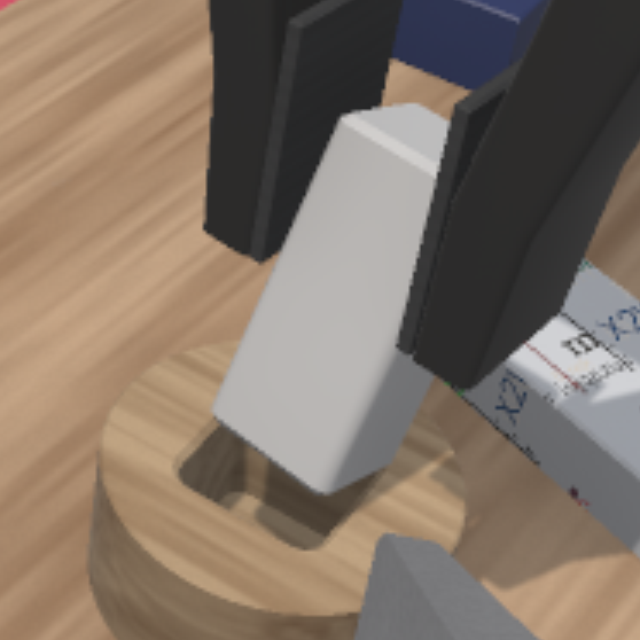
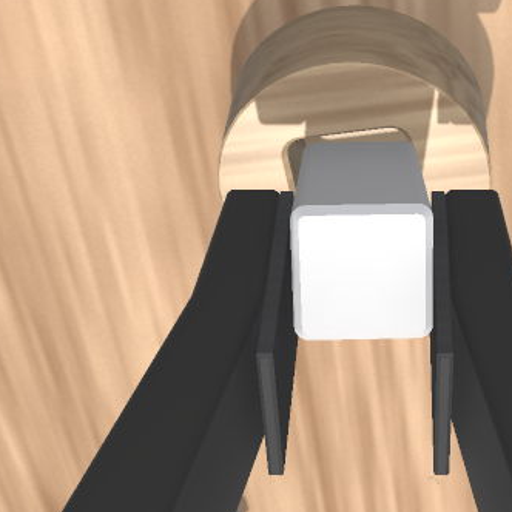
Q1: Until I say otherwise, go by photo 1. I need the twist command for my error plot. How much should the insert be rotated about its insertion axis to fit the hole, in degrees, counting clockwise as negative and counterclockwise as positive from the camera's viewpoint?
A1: 8°
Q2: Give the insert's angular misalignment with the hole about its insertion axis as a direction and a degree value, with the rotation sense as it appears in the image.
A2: clockwise 8 deg
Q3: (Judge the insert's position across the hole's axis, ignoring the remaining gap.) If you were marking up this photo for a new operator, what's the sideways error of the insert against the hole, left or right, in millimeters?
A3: Right, 1.7 mm
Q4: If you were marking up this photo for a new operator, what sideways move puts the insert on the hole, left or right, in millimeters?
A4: Left, 1.7 mm
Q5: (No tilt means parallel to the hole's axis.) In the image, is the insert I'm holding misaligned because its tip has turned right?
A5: No
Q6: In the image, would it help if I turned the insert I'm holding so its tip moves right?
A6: Yes
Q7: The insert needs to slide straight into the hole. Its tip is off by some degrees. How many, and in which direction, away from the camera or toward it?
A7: 17 degrees, toward the camera.
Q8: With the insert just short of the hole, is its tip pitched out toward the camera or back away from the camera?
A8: Out toward the camera
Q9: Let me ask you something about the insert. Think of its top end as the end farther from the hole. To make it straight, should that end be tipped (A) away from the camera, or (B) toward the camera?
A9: B
